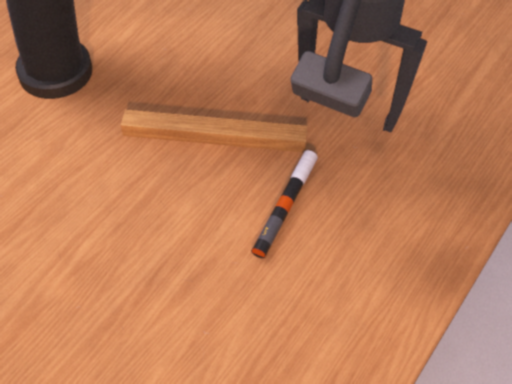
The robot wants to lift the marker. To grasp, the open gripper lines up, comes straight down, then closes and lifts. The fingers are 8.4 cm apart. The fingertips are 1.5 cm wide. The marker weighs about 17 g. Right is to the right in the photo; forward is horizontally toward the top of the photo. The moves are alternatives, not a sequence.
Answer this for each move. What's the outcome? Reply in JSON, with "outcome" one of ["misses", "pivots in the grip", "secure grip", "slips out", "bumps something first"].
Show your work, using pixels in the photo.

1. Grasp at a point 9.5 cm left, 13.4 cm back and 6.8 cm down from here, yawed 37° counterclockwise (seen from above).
Open fingertips: (216, 261) and (297, 249)
Their height above the table: 0.4 cm
Way in: clear.
The fingers overlap it by 1.2 cm from their tips.
They meet a corner or a slope.
That's too steep for friction to hold.
Answer: {"outcome": "slips out"}

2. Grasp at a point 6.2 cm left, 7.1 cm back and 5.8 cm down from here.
Open fingertips: (252, 184) and (324, 215)
Their height above the table: 1.4 cm
Way in: clear.
The fingers overlap it by 0.2 cm from their tips.
They meet a corner or a slope.
That's too steep for friction to hold.
Answer: {"outcome": "slips out"}

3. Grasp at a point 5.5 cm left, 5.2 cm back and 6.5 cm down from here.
Open fingertips: (259, 174) and (329, 203)
Their height above the table: 0.7 cm
Way in: clear.
The fingers overlap it by 0.9 cm from their tips.
Width at the pads: 1.6 cm
Once gripped, the pads press on it head-on.
Weight: about 17 g
Center of mass: (285, 202), 2.1 cm horizontally from the middle of where it's gripped
The pads can hold that.
Answer: {"outcome": "secure grip"}

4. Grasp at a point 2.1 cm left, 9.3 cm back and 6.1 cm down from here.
Open fingertips: (291, 203) and (365, 234)
Their height above the table: 1.1 cm
Way in: a finger hits the marker at (287, 194).
Answer: {"outcome": "bumps something first"}

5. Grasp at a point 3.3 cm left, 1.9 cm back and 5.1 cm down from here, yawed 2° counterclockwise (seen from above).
Open fingertips: (278, 144) and (349, 170)
Their height above the table: 2.1 cm
Way in: clear.
Between the pads: nothing. They close 0.4 cm short of it.
Answer: {"outcome": "misses"}

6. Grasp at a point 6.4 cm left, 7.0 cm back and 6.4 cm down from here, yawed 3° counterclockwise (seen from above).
Open fingertips: (249, 188) and (322, 215)
Their height above the table: 0.8 cm
Way in: clear.
The fingers overlap it by 0.8 cm from their tips.
Width at the pads: 1.5 cm
Once gripped, the pads press on it about 5° from head-on.
Weight: about 17 g
Center of mass: (285, 202), 0.0 cm horizontally from the middle of where it's gripped
The pads can hold that.
Answer: {"outcome": "secure grip"}
